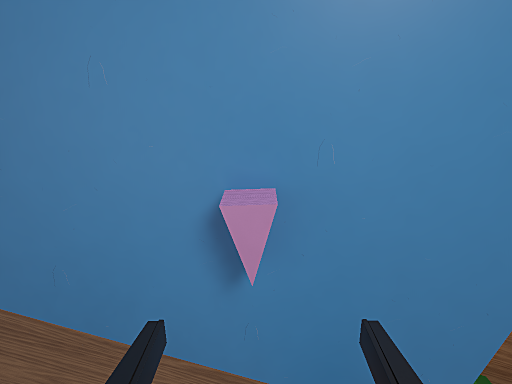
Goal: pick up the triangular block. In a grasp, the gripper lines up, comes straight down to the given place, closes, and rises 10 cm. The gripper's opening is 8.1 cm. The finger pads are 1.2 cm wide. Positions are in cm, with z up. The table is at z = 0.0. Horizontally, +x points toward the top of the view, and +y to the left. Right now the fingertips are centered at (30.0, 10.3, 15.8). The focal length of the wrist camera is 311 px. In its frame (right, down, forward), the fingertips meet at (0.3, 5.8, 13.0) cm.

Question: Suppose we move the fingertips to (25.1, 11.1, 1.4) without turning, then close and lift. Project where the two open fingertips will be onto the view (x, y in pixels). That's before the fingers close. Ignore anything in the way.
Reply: (207, 260) and (297, 259)

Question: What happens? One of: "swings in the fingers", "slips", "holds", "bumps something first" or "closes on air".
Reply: holds

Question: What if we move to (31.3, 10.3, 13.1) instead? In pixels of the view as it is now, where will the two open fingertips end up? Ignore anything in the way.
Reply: (179, 268) and (345, 267)

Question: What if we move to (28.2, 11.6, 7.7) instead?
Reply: (183, 265) and (301, 265)

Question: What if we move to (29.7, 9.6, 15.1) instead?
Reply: (187, 325) and (371, 325)
